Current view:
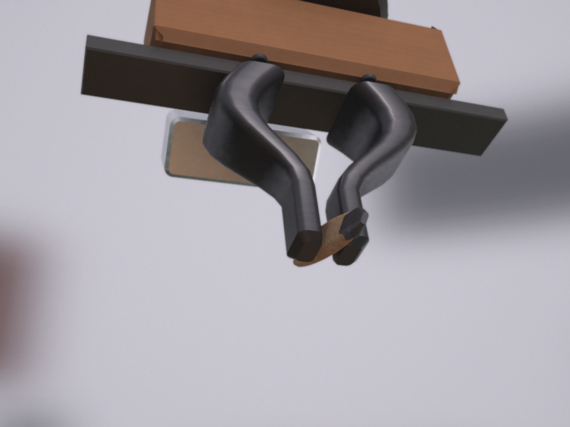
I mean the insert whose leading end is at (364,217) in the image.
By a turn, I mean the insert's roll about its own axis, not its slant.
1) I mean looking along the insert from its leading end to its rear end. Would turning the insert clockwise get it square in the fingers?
No
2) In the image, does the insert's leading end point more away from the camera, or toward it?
Toward
